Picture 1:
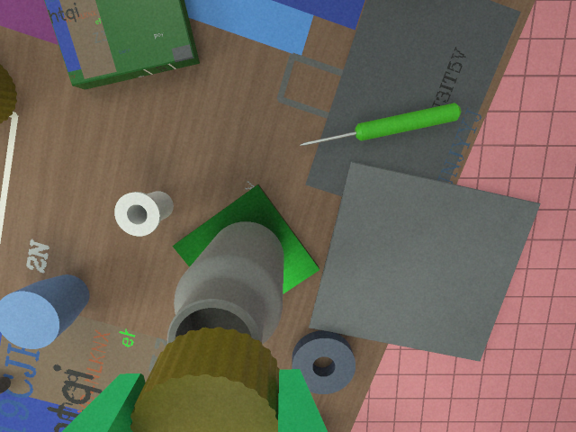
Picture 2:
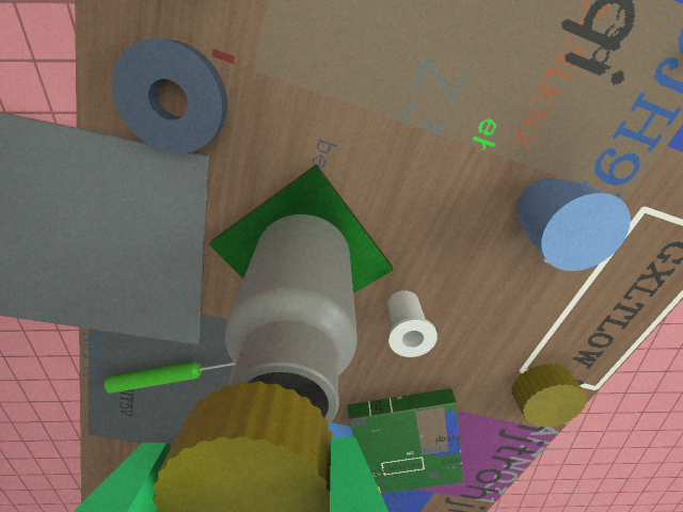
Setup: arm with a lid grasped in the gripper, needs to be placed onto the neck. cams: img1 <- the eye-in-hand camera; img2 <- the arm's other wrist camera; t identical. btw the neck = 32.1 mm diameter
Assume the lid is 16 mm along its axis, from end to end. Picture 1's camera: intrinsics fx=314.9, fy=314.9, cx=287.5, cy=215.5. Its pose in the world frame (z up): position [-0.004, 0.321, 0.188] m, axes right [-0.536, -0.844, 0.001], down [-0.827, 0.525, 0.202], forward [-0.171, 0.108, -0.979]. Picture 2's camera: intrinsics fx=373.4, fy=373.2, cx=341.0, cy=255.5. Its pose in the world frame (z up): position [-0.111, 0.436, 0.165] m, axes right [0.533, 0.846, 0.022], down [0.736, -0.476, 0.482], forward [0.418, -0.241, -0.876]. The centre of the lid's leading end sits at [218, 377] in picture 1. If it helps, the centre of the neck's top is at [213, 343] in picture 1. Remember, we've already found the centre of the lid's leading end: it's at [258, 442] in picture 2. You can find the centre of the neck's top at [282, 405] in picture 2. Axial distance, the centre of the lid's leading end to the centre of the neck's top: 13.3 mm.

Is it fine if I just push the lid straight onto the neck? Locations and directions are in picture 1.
Not yet. Swing the lid's back end 3° left and 8° closer to the camera, pivoting on its leading end. Shift the lid 5.0 mm left and 1.1 mm closer to the camera. Then push it straight on.
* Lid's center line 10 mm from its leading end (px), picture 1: [211, 408]
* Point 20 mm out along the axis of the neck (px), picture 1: [197, 386]
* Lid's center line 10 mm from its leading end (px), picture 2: [249, 478]
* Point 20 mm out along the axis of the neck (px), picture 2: [272, 475]
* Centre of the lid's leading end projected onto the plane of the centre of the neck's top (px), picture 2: [266, 399]
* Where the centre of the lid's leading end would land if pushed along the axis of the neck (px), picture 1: [226, 350]
